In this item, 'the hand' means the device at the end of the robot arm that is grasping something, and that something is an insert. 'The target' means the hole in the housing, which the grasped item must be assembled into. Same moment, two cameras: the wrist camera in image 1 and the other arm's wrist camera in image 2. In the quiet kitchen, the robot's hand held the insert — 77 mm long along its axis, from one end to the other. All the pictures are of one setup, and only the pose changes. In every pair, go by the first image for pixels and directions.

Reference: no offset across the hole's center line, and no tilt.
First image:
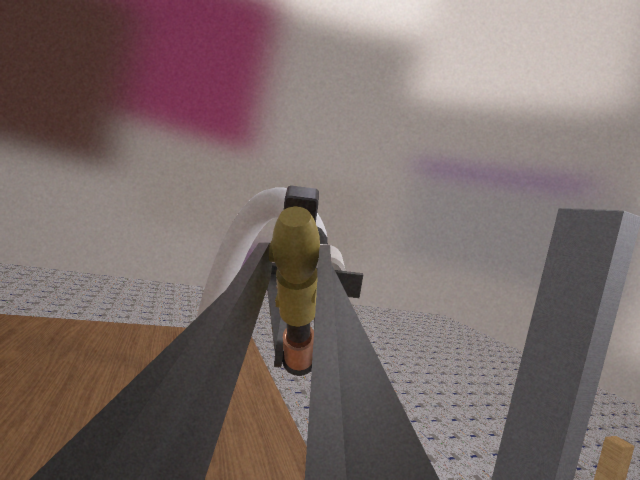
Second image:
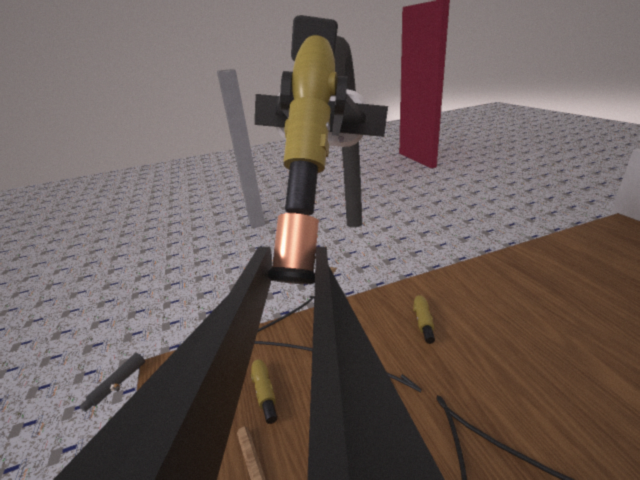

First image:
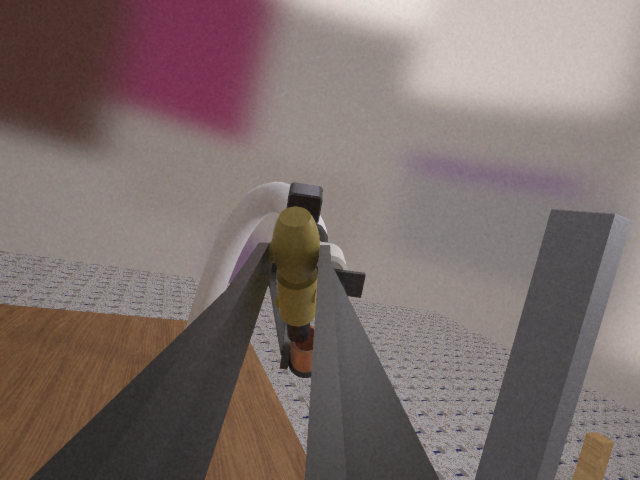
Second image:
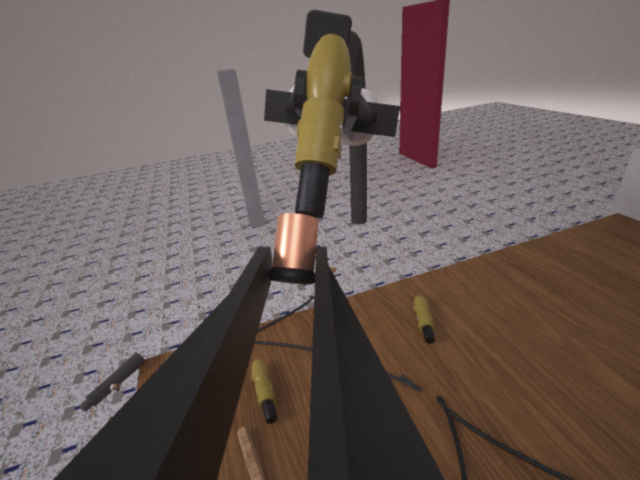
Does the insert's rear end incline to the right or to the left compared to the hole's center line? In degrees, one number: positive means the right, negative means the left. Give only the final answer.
-2
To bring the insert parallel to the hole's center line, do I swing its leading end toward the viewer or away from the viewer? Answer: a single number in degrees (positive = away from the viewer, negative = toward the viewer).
1
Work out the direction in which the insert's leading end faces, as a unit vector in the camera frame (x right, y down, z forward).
[-0.03, 0.73, 0.69]

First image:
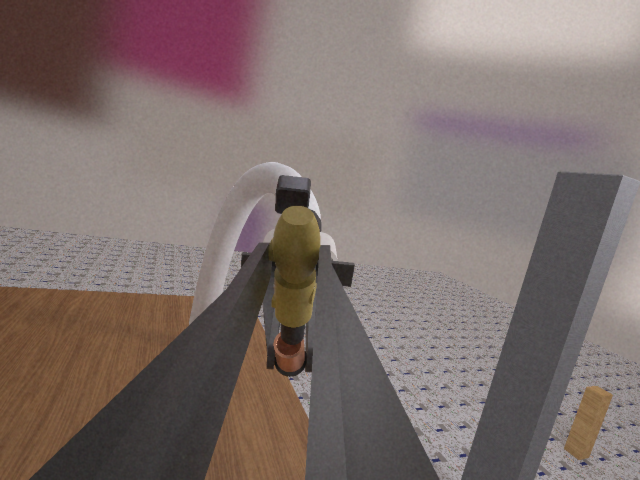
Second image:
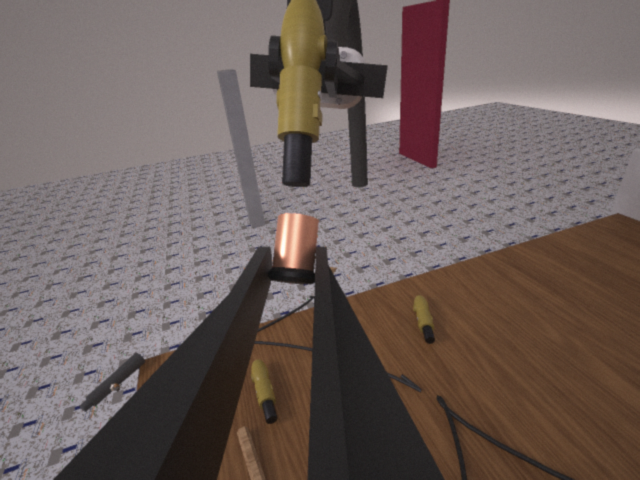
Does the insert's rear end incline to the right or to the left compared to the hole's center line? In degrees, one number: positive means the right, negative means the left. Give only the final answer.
4
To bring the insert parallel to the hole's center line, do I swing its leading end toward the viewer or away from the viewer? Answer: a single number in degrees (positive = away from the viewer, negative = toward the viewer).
8
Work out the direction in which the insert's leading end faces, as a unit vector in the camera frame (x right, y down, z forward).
[-0.08, 0.74, 0.67]

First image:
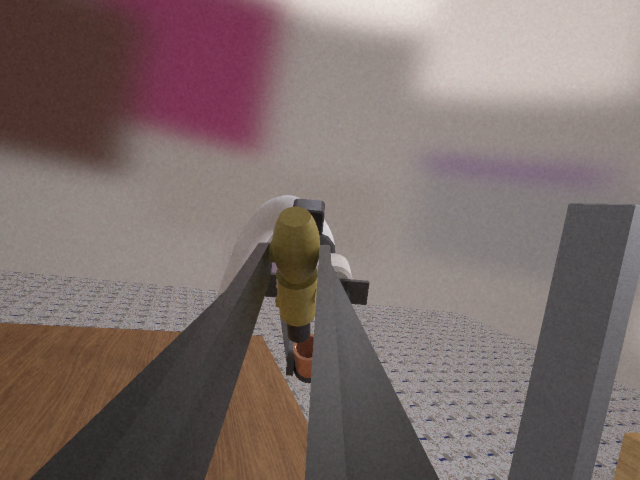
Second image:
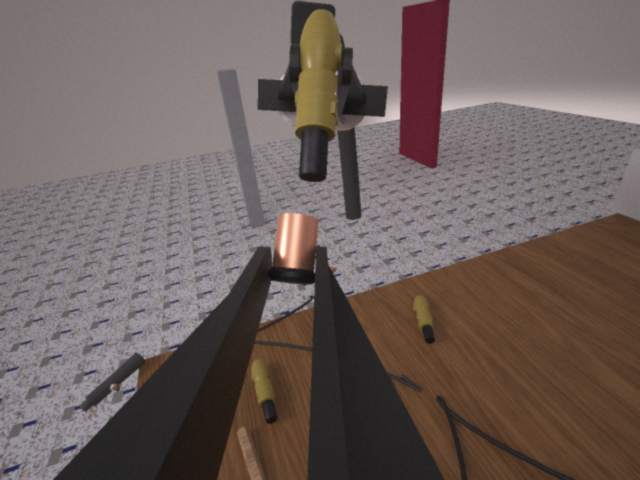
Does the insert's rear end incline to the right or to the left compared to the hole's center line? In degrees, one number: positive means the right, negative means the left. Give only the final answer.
2
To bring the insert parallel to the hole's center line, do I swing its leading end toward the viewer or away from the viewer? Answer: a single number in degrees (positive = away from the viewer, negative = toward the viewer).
0
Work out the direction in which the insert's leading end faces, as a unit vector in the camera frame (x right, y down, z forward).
[-0.03, 0.73, 0.69]

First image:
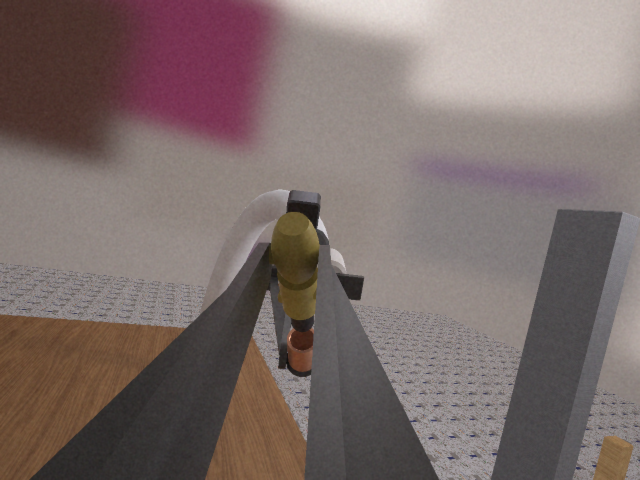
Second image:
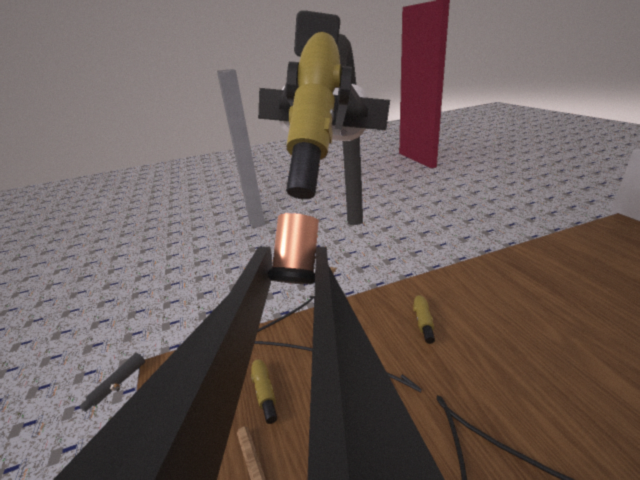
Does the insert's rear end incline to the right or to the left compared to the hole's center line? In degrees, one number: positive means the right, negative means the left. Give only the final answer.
-2
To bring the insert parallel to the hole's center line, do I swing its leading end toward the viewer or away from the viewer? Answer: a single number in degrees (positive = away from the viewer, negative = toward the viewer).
-7
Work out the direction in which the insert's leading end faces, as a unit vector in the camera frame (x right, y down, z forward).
[0.01, 0.63, 0.77]
